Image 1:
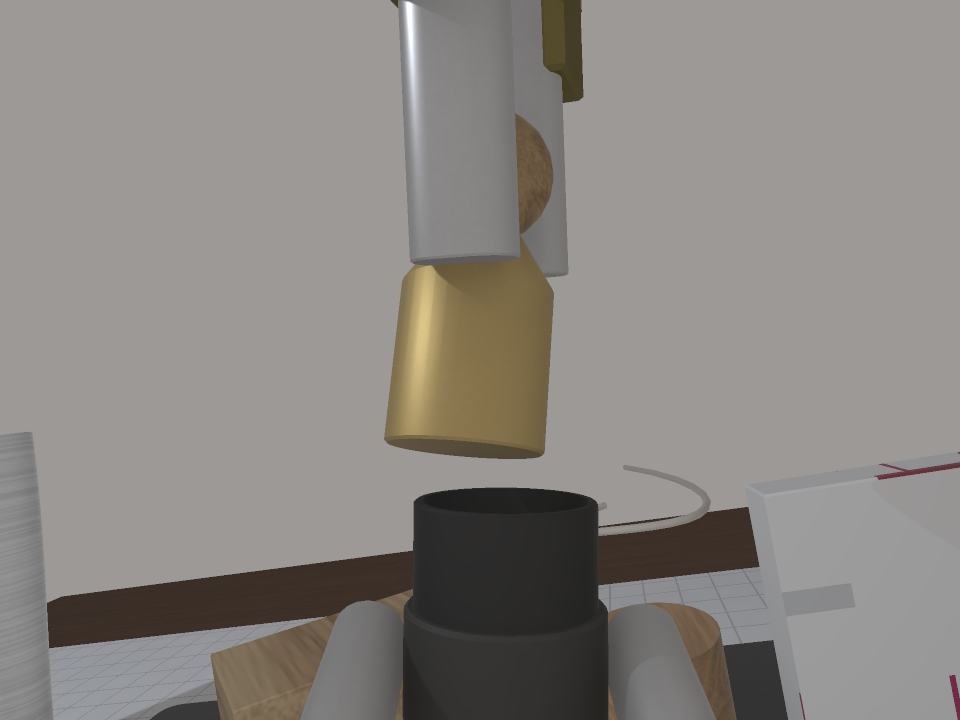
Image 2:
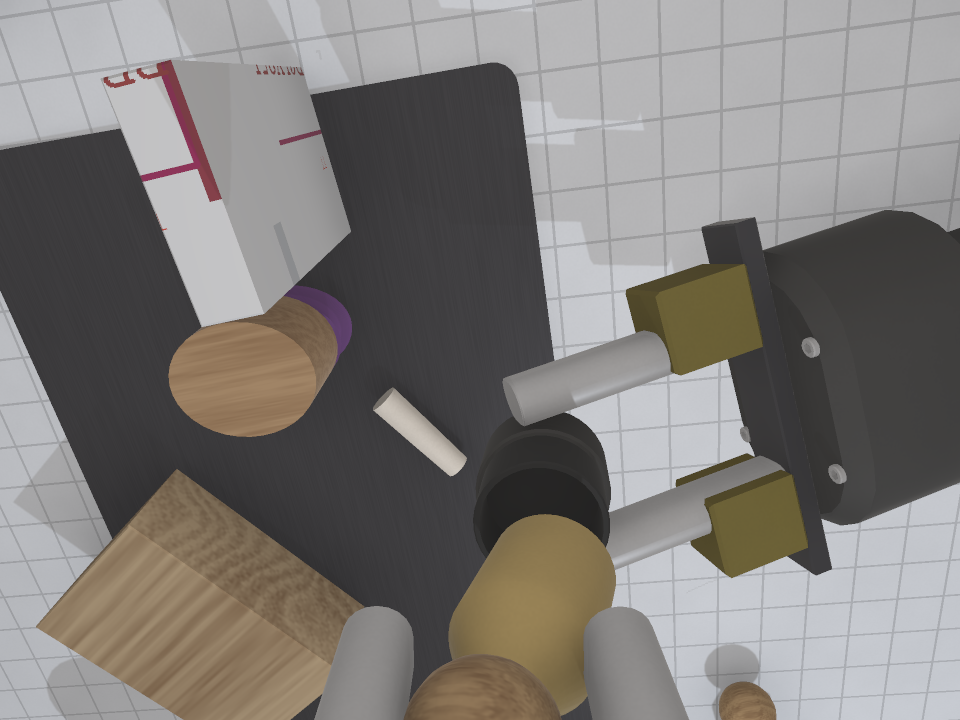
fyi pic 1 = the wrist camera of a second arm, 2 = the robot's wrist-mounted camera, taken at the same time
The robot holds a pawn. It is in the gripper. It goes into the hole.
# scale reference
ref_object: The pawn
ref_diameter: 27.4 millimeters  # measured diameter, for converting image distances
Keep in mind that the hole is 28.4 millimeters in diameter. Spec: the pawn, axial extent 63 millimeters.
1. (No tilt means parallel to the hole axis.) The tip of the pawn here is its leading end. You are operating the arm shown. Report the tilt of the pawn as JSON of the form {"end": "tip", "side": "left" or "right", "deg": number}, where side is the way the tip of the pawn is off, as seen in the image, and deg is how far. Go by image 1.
{"end": "tip", "side": "left", "deg": 4}
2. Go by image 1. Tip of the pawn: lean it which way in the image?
Right
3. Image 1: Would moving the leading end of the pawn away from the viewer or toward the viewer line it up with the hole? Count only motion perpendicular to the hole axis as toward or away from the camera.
away
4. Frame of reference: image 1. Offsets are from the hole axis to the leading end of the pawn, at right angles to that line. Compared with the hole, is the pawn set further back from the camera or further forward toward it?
Further forward
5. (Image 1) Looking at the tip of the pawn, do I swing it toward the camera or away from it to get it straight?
Away
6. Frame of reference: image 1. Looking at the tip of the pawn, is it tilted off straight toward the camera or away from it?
Toward
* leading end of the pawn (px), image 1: (464, 449)
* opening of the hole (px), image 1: (505, 499)
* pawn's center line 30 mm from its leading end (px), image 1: (478, 283)
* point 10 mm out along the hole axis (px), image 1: (505, 440)
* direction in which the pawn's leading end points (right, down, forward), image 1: [-0.08, 0.97, -0.23]
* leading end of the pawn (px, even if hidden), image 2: (552, 572)
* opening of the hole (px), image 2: (540, 526)
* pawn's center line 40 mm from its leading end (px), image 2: (503, 694)
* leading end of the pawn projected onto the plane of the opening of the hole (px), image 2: (552, 552)
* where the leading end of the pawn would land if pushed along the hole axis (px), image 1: (463, 500)
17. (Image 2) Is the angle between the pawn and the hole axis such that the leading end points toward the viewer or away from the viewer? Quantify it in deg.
away, 1 degree
